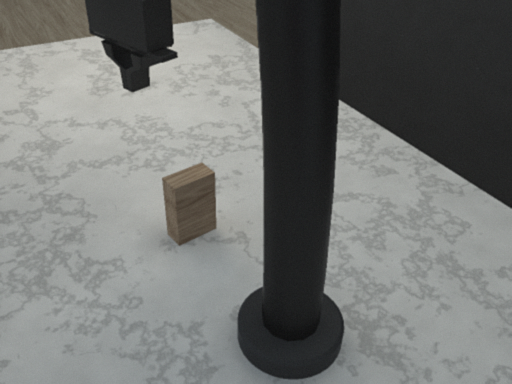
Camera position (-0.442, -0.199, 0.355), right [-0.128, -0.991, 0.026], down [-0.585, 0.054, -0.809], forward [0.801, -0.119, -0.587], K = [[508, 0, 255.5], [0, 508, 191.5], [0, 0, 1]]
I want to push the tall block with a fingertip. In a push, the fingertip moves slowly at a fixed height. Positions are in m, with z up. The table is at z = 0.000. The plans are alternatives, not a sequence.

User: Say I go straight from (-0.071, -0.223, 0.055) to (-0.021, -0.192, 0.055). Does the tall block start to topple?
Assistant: Yes.

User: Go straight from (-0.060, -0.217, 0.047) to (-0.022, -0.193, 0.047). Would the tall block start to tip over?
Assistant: Yes.
